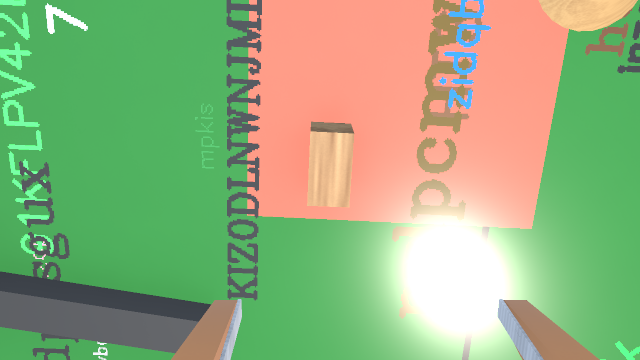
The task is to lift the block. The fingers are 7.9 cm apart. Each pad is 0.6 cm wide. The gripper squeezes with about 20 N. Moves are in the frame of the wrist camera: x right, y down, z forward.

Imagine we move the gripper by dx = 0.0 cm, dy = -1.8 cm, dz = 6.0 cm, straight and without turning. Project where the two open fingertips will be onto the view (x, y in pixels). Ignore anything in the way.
[263, 228] and [447, 228]

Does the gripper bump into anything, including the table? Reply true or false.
false
